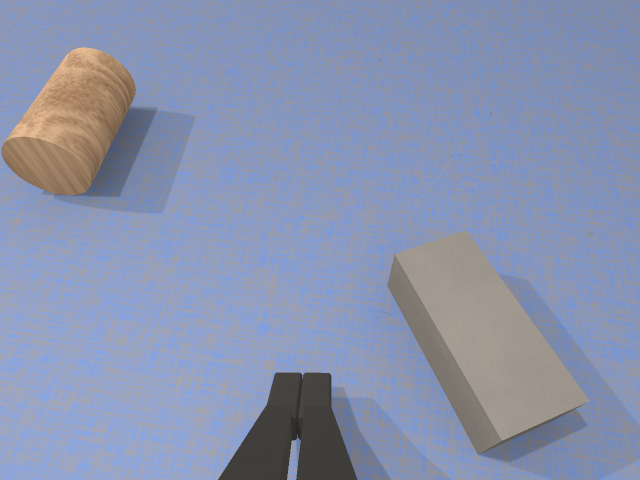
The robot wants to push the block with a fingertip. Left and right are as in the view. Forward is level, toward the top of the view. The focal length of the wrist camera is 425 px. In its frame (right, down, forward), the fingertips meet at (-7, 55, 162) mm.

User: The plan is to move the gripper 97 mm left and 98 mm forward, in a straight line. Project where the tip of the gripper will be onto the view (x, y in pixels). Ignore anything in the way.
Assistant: (119, 193)

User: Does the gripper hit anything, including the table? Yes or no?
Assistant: No
